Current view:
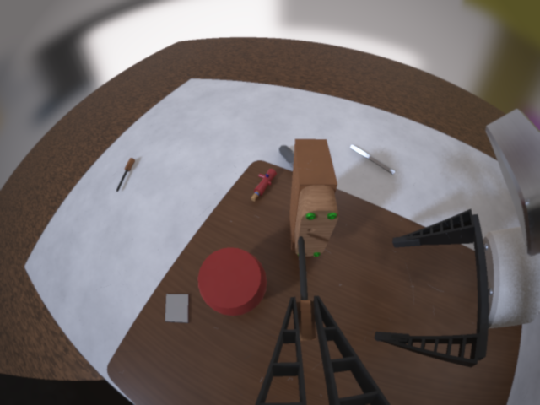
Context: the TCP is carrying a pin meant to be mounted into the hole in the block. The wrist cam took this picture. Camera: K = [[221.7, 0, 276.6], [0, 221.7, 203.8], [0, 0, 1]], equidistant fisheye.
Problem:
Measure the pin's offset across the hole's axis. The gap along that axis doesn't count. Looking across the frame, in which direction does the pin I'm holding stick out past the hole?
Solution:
To the left.

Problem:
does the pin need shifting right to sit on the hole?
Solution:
yes
